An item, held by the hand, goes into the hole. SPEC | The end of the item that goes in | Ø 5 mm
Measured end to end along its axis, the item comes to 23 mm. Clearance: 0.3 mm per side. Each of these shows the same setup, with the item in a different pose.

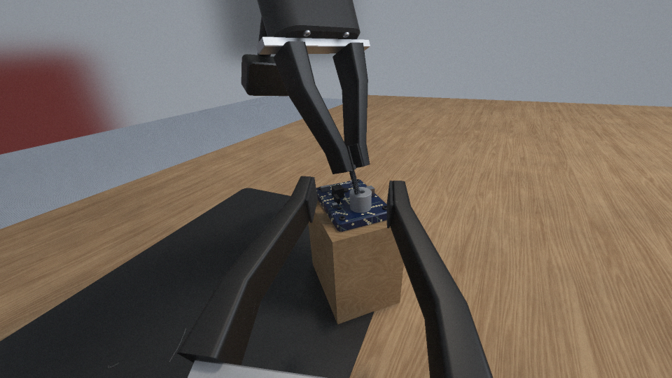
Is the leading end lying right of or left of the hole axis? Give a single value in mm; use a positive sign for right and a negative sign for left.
-2
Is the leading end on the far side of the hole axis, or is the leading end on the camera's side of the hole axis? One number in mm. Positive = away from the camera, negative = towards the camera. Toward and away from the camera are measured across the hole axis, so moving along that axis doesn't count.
-6
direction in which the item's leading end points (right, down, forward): [0.26, 0.96, 0.13]

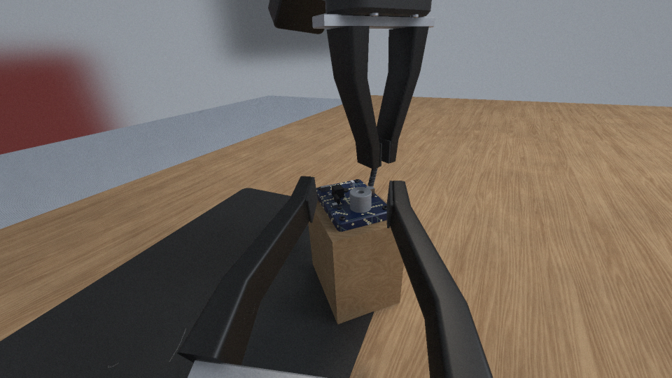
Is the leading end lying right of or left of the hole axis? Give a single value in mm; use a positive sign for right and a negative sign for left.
8
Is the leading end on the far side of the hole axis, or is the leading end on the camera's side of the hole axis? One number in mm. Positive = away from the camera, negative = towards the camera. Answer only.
4
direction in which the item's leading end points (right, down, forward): [-0.18, 0.93, 0.33]

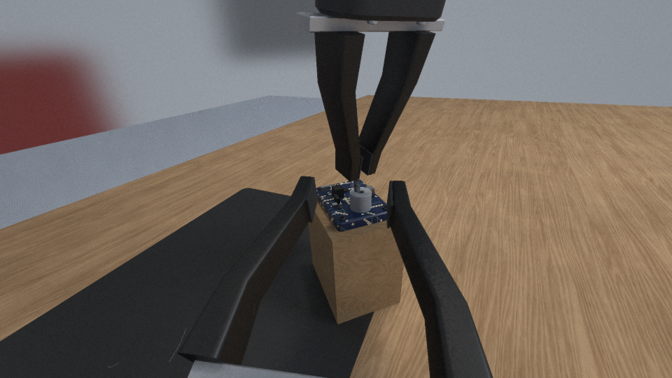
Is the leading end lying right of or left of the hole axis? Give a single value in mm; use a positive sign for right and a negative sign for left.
-3
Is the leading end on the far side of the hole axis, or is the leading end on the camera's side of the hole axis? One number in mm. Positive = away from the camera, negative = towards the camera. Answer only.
-4
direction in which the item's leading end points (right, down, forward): [0.11, 0.73, 0.68]

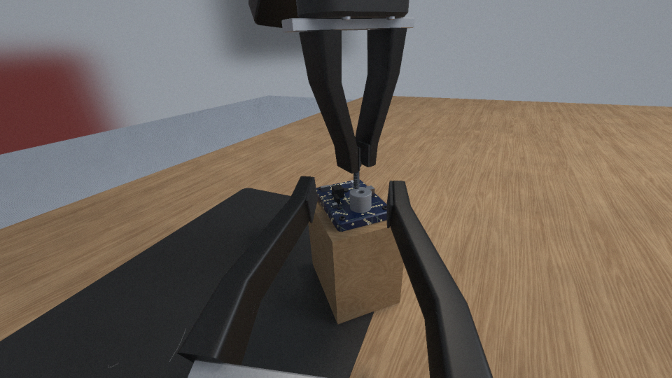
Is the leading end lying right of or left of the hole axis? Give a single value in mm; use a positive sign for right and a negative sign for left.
-3
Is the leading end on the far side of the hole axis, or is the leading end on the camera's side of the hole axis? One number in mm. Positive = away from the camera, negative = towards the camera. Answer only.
3
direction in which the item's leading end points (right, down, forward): [0.04, 0.87, 0.49]

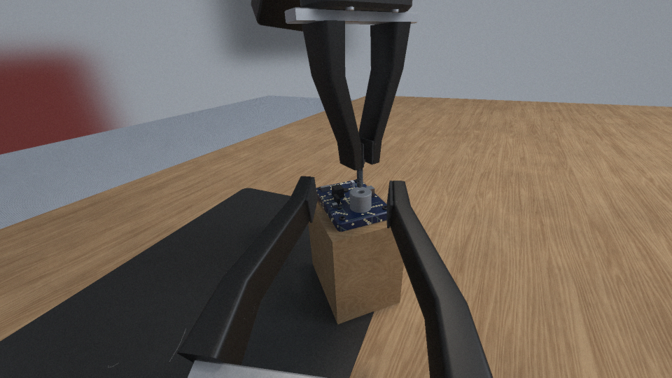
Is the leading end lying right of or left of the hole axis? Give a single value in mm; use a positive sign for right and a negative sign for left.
-1
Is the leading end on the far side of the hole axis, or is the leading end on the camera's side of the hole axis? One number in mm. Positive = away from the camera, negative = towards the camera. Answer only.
-1
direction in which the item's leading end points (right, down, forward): [0.04, 0.89, 0.46]

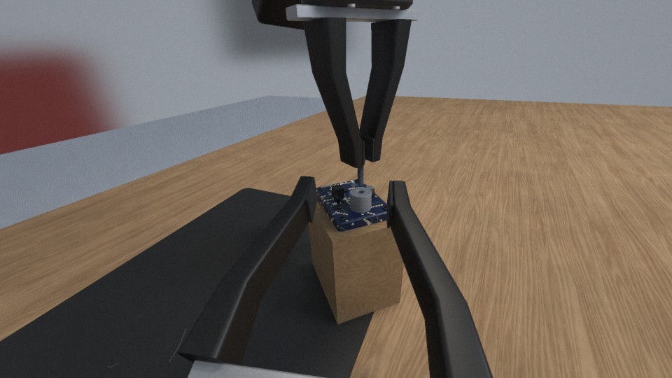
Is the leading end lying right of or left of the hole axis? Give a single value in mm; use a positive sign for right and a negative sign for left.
0
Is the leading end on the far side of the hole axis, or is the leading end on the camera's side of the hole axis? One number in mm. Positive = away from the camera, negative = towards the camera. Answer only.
0
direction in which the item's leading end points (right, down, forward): [0.04, 0.89, 0.46]

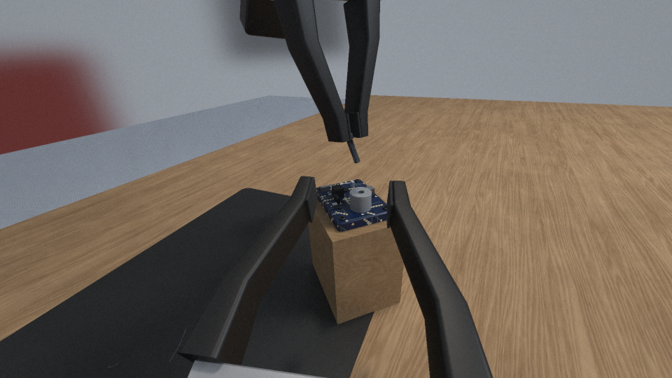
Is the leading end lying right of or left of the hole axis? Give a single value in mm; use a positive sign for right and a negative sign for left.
-2
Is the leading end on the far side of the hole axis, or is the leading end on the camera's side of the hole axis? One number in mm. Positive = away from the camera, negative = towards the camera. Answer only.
3
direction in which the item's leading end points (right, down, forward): [0.35, 0.82, 0.45]

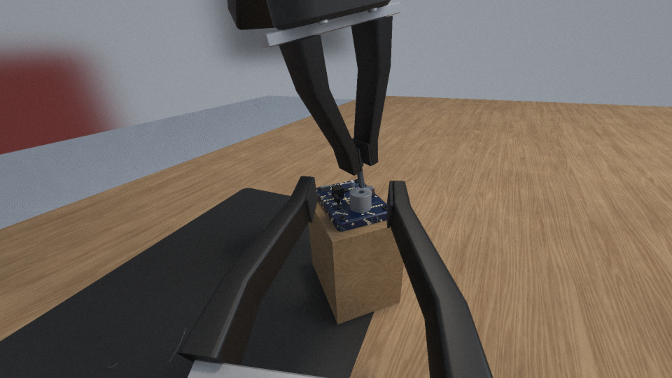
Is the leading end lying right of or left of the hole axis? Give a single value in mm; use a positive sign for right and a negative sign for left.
1
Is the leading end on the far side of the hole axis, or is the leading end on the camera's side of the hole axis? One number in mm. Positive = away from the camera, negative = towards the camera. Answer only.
1
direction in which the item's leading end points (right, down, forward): [0.18, 0.81, 0.55]
